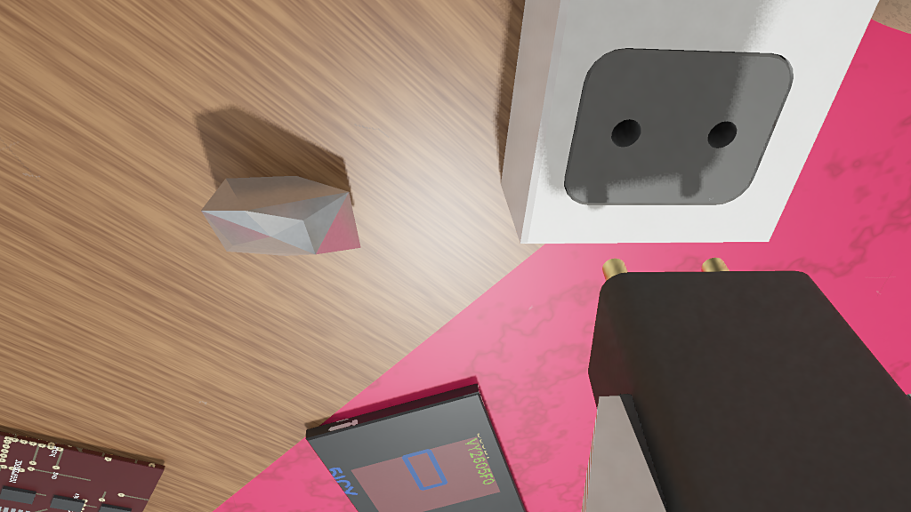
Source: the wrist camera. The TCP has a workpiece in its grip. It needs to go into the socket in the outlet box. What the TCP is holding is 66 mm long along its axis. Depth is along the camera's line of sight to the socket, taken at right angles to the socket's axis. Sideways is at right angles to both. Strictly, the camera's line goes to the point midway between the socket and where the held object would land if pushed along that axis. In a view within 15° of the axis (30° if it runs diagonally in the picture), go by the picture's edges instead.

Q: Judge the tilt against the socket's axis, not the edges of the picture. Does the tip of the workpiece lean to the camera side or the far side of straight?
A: It leans to the far side, by 7°.

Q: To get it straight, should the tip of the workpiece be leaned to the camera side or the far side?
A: Lean it 7° to the camera side.

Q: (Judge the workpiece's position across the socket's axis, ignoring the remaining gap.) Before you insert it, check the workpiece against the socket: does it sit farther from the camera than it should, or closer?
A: Farther

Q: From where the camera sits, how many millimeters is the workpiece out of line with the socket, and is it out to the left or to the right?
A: 15.6 mm, to the left

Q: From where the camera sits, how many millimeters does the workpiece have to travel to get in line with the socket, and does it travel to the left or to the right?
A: 15.6 mm, to the right

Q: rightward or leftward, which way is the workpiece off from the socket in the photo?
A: leftward

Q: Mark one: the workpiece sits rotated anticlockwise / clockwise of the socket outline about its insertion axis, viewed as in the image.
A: anticlockwise

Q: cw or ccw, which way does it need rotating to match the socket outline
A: cw

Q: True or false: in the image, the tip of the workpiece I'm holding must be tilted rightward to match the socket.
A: False

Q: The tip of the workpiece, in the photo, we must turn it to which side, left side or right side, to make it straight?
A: left

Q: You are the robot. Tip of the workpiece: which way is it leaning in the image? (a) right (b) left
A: a
